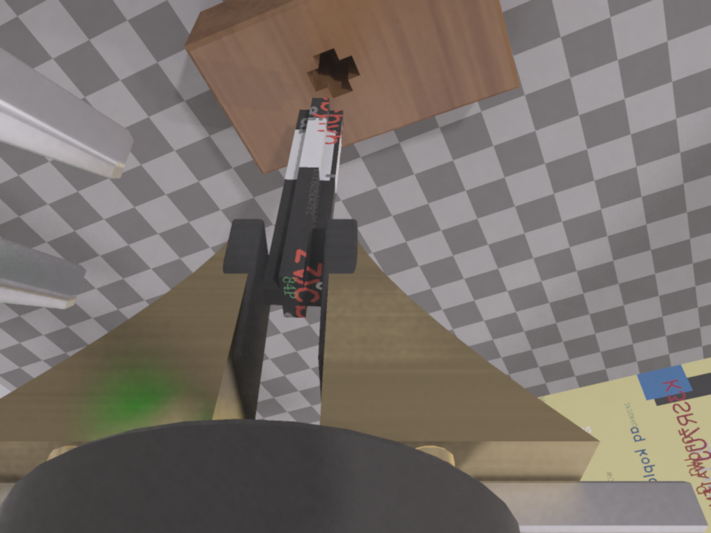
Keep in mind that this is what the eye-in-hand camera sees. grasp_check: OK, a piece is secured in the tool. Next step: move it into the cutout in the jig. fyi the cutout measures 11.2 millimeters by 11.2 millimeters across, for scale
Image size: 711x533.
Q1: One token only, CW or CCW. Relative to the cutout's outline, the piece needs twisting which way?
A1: CCW

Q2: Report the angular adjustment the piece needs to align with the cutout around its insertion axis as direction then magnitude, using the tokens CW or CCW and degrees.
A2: CCW 22

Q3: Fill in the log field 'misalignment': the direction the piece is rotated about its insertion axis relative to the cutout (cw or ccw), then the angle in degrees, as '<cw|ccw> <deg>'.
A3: cw 22

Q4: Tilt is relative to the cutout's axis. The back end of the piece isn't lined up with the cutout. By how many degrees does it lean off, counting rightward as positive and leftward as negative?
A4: -2°

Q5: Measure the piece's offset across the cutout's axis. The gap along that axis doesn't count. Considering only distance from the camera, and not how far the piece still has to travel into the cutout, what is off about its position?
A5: It is too far from the camera

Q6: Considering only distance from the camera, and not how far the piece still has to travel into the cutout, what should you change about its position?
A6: Move it closer to the camera

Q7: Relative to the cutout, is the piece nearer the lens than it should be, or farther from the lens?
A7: Farther

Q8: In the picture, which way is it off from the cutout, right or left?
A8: left

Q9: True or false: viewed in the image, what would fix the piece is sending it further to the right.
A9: True

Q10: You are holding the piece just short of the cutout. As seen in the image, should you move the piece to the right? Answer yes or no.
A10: Yes
